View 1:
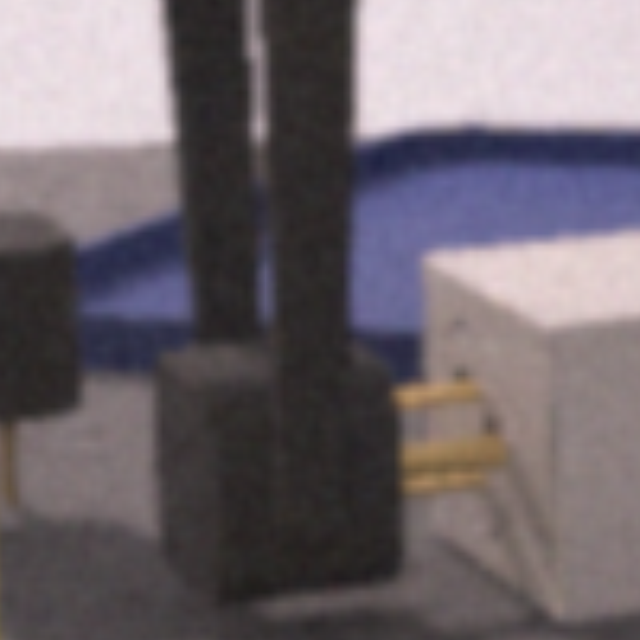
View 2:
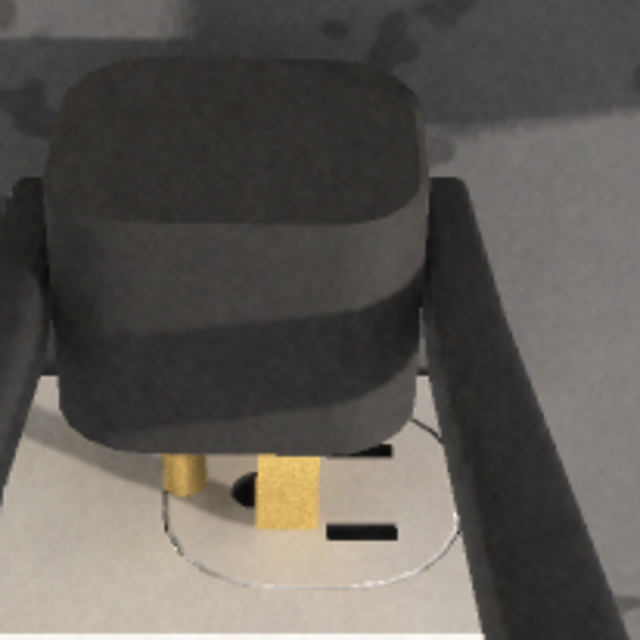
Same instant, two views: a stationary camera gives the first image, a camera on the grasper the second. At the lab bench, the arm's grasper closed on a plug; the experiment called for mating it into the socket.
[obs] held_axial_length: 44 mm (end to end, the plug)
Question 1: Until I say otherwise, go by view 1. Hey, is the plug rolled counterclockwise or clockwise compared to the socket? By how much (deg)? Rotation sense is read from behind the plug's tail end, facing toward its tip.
0°
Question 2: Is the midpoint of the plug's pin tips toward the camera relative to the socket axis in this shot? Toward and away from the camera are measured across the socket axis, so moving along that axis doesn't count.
Yes
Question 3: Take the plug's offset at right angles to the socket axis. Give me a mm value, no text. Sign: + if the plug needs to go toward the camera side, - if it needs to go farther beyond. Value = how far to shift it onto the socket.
-7.5
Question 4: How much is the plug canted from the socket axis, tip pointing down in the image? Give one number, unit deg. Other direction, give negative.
0
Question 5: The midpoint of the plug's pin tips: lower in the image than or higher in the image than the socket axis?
Lower
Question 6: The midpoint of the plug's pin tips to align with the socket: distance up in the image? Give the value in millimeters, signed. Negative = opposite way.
+2.3
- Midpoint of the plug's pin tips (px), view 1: [491, 442]
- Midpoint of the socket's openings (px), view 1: [475, 428]
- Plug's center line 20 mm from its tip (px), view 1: [352, 459]
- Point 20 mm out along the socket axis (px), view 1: [339, 444]
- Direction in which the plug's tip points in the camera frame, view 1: [0.90, -0.07, 0.43]
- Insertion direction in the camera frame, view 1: [0.89, -0.07, 0.45]
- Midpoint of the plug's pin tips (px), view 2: [240, 485]
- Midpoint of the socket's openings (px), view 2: [312, 490]
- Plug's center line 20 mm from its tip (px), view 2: [239, 337]
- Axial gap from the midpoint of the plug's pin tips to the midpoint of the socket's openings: 0.3 mm
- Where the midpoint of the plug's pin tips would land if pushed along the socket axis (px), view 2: [240, 487]
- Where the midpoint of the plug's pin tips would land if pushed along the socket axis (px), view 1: [493, 442]
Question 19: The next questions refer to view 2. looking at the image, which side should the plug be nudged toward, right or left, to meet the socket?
right
